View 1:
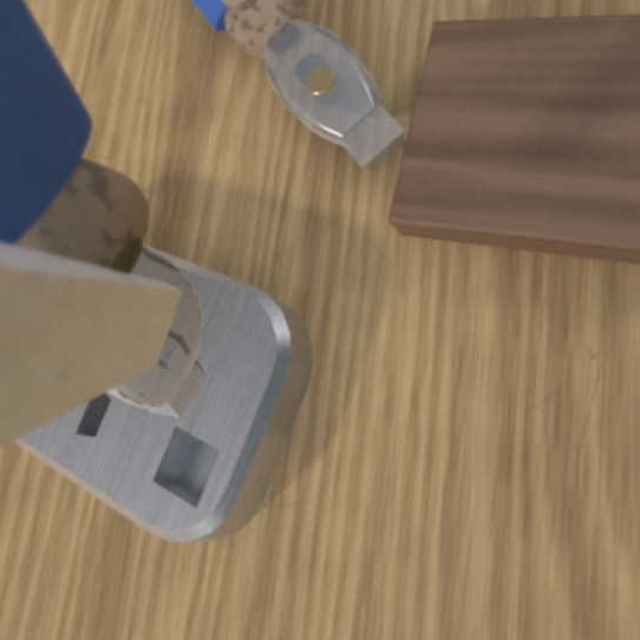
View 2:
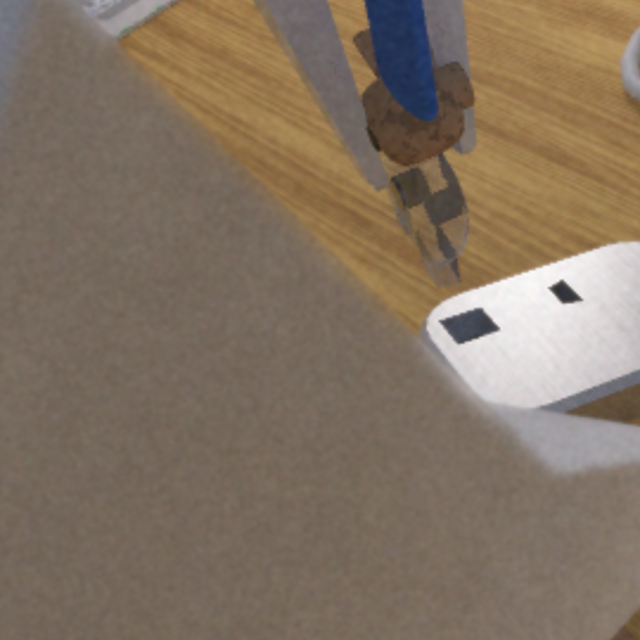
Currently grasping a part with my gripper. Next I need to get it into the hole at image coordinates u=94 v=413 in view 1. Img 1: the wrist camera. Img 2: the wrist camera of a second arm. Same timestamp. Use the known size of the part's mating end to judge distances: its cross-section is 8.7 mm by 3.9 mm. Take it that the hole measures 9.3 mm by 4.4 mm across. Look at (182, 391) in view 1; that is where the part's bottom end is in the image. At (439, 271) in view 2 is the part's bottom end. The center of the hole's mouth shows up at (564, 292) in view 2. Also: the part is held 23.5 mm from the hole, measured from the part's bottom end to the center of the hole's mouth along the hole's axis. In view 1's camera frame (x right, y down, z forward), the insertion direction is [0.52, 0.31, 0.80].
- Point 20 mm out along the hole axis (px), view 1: (11, 397)
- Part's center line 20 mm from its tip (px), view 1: (131, 323)
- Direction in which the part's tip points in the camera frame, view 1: [0.25, 0.54, 0.81]
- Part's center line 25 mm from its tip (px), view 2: (423, 177)
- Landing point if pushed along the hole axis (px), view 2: (451, 377)
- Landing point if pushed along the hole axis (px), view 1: (266, 413)
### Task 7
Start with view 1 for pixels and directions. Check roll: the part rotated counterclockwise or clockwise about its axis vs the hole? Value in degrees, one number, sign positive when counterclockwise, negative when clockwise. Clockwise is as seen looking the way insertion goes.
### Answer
0.0
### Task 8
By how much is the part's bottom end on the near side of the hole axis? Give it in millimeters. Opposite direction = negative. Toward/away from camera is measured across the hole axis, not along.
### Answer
32.7
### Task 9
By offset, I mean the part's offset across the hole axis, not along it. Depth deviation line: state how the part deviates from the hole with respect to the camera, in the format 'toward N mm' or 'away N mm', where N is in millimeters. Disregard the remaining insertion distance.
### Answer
toward 32.7 mm
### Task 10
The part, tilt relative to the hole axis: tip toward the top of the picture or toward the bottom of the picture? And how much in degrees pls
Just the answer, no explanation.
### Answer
15.5° down
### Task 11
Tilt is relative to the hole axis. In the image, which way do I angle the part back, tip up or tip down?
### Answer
Tip up
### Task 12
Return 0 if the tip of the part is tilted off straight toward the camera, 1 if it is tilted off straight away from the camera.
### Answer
1
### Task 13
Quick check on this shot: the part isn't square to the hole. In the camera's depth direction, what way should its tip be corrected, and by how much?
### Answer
Toward the camera, 13.2°
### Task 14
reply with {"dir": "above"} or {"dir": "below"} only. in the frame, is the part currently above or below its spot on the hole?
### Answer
{"dir": "above"}
